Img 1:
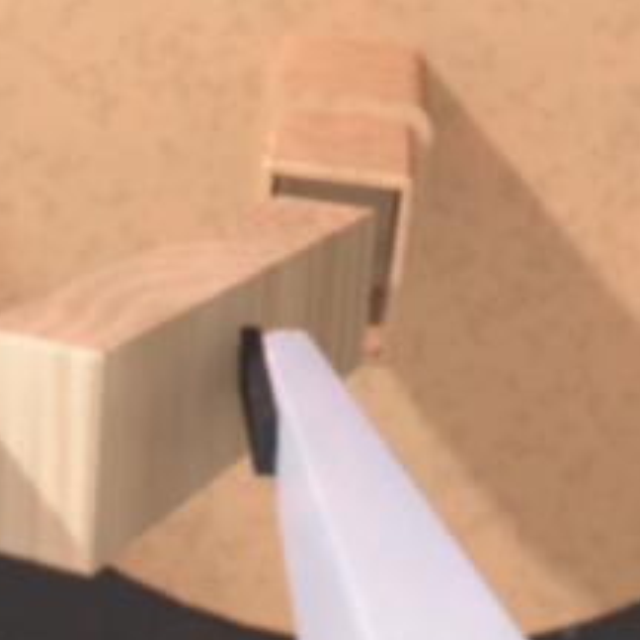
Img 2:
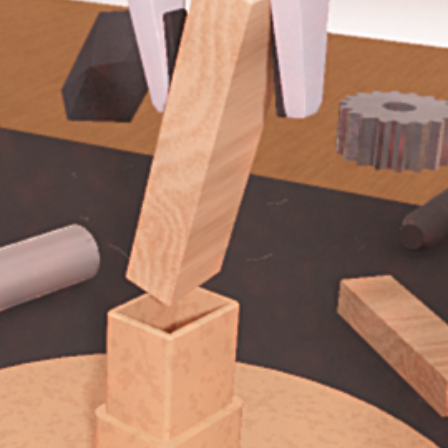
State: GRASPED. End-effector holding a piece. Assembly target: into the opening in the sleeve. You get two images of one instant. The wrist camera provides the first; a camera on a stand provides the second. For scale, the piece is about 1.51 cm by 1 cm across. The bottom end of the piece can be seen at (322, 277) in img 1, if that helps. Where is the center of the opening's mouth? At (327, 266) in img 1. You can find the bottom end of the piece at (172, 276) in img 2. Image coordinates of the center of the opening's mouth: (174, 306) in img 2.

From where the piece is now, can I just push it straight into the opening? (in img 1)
Not yet. Swing the piece's rear end 18° right and 7° farther from the camera, pivoting on its tip. Turn it 3° clockwise, as seen from its rear end. Shift the piece 1.2 mm farther from the camera. Then push it straight in.
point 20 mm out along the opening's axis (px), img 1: (319, 343)
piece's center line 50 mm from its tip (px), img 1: (94, 412)
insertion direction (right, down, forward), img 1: [0.17, -0.21, 0.96]
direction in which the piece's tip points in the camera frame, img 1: [0.45, -0.06, 0.89]
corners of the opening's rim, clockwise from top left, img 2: (114, 311), (177, 281), (232, 302), (169, 334)
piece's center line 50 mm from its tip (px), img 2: (238, 32)
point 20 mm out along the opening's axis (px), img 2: (178, 204)
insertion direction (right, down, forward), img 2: [-0.02, 0.91, 0.42]
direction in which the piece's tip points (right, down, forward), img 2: [-0.16, 0.74, 0.65]
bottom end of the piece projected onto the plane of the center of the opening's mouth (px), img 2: (171, 309)
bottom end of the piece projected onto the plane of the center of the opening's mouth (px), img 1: (325, 254)
